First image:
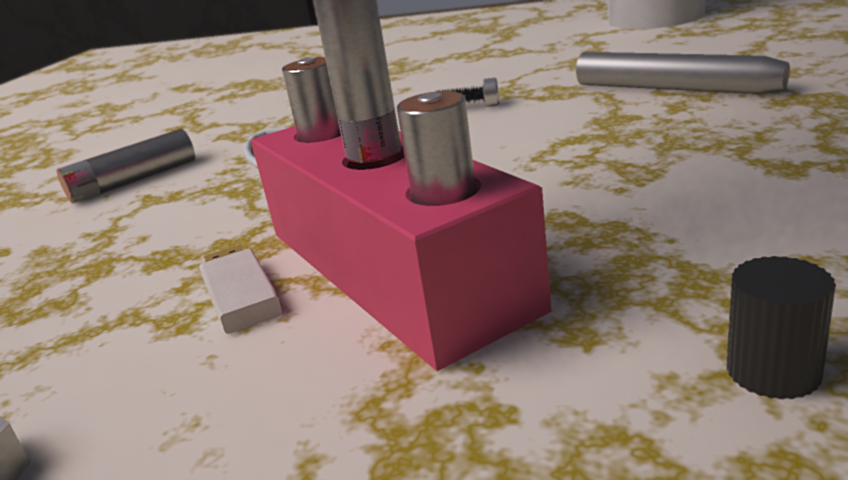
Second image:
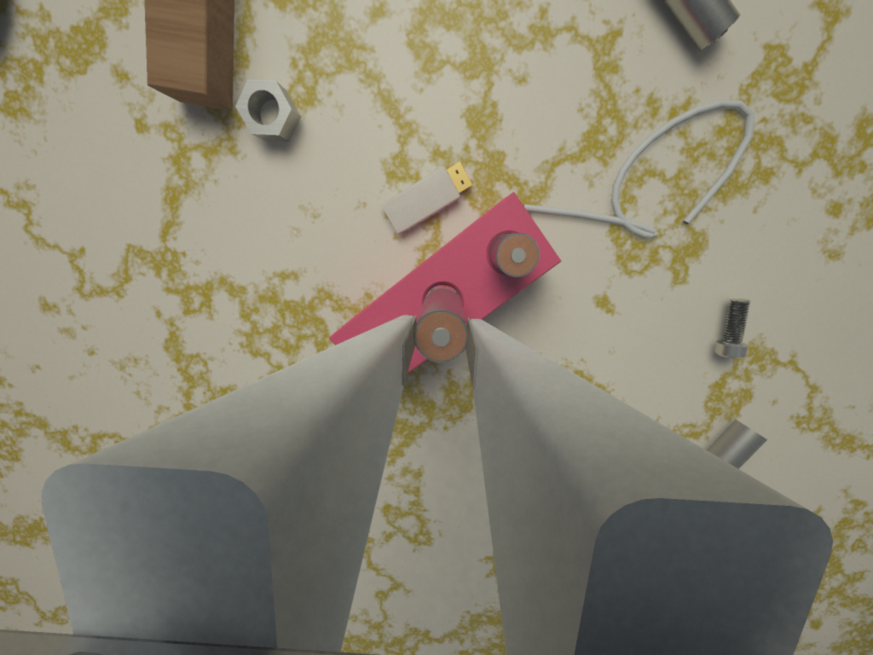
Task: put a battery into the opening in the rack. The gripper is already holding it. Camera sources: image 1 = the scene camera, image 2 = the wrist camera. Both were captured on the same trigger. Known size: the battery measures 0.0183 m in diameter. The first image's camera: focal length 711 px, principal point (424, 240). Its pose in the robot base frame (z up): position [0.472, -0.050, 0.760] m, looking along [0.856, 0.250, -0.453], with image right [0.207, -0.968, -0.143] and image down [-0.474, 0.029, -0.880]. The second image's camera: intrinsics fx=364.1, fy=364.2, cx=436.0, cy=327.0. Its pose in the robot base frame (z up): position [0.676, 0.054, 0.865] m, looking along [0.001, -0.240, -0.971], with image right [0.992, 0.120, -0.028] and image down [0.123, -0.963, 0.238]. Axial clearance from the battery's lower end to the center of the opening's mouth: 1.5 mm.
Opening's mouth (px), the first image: (374, 156)
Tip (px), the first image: (373, 152)
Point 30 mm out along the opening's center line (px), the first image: (357, 65)
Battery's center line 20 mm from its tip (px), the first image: (362, 92)
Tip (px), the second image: (442, 302)
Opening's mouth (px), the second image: (442, 302)
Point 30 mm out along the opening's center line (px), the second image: (442, 314)
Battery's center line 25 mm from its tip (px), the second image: (442, 312)
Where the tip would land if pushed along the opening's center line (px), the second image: (442, 302)
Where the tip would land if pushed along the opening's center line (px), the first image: (374, 156)
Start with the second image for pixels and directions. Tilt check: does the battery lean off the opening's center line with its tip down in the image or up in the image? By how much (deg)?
0°
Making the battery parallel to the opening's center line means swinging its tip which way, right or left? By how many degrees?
0°
